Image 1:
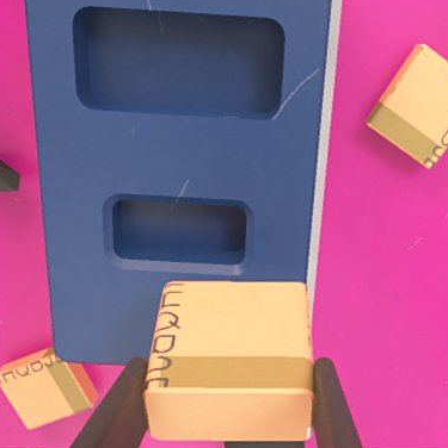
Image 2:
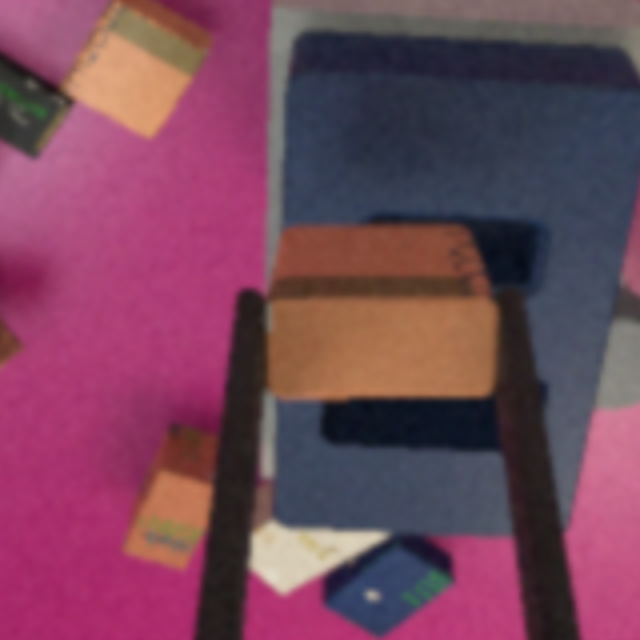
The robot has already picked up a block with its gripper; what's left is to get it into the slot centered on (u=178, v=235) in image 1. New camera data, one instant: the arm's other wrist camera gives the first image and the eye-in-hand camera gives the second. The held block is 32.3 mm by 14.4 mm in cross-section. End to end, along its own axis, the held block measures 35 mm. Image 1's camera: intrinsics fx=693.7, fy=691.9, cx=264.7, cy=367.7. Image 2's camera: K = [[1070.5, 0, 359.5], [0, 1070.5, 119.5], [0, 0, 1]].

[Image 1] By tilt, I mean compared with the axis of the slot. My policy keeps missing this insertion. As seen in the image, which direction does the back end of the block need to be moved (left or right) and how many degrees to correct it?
Left, 4 degrees
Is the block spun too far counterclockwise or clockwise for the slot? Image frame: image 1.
Counterclockwise
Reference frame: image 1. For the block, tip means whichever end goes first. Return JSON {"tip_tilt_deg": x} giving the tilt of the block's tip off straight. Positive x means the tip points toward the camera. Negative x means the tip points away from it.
{"tip_tilt_deg": 16}
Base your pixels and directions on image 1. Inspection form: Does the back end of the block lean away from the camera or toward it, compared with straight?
The back end leans 16° away from the camera.
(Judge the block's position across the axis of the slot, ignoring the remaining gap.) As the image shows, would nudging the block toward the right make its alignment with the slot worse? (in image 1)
Yes
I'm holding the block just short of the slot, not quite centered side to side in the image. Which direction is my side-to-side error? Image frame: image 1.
Rightward.
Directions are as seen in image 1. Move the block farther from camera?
No
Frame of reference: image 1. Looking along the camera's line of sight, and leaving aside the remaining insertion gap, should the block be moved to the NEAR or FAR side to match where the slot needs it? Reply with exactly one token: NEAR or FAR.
NEAR
